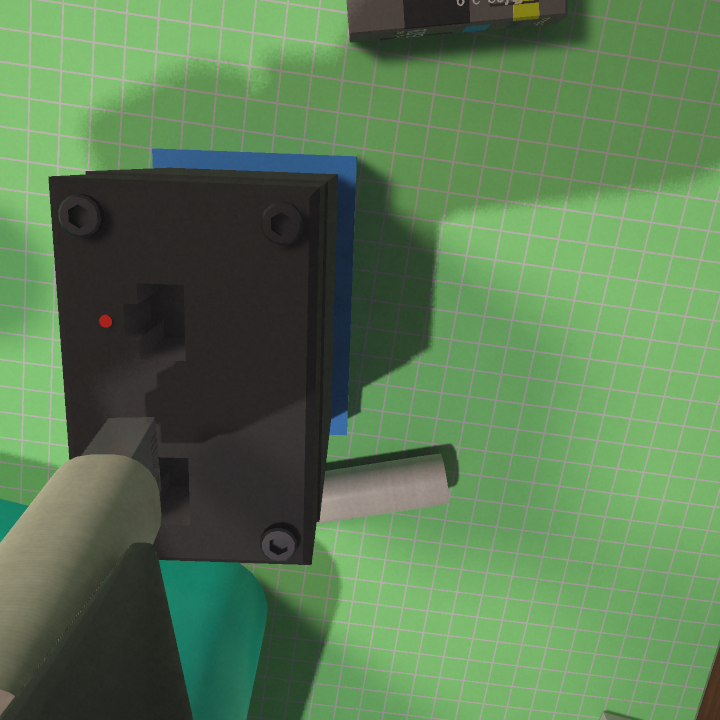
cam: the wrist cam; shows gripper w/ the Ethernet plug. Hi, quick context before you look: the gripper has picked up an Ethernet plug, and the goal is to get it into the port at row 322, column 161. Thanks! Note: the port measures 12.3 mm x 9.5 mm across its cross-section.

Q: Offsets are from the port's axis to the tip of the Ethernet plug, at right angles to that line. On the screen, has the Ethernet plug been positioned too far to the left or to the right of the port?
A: It has been positioned too far to the left.
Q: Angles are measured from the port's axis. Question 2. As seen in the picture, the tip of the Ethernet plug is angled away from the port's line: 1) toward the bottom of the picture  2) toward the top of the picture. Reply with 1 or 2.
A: 2
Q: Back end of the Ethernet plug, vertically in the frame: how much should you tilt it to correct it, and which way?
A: 2°, up
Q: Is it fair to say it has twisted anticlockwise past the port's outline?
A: Yes
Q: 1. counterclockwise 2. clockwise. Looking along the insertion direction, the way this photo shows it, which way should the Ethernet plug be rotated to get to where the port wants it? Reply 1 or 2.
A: 2
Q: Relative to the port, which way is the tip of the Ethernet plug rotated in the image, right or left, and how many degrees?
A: Left, 3 degrees
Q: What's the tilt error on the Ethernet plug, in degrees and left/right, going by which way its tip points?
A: 3° left
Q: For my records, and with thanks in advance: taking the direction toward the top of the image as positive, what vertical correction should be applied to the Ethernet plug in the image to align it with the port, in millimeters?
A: +17.1 mm
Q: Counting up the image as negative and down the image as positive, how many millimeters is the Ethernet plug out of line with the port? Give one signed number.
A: +17.1 mm
